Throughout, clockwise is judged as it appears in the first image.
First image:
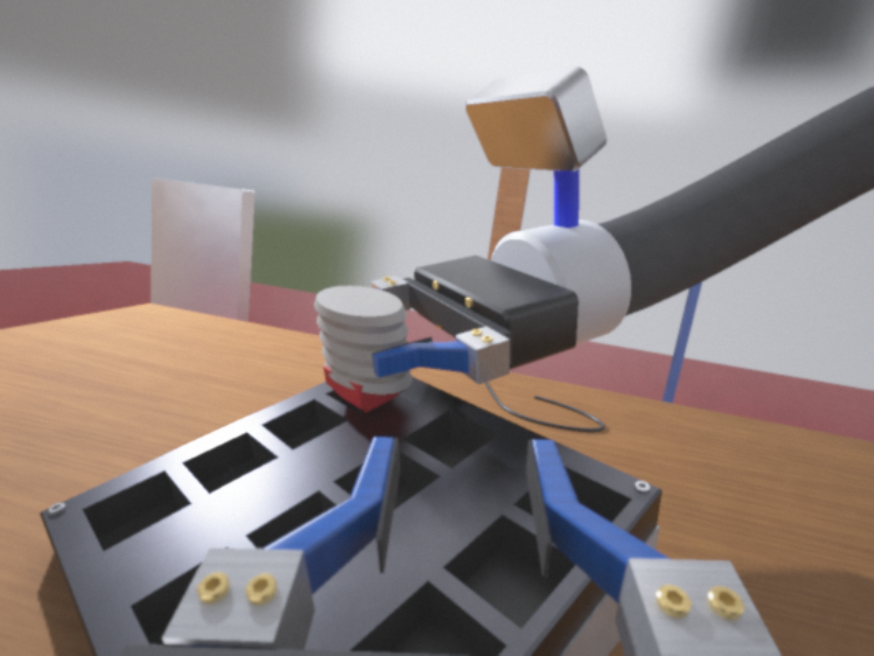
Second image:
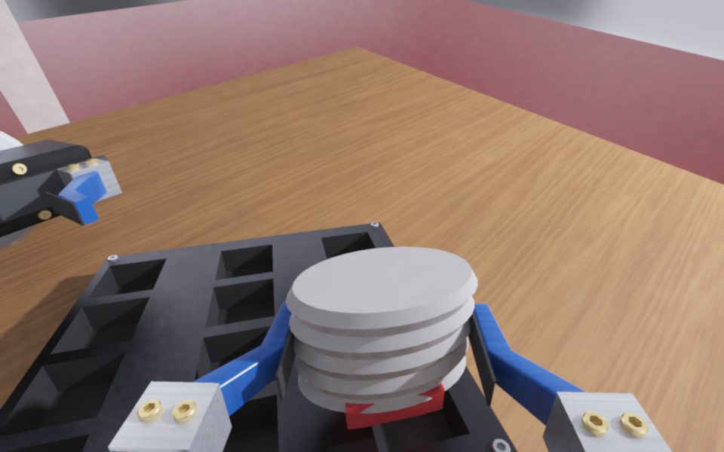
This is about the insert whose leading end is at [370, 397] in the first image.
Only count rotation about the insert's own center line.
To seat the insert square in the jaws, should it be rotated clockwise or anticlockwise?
clockwise
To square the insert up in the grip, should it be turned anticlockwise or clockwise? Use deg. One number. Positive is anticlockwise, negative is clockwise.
-15
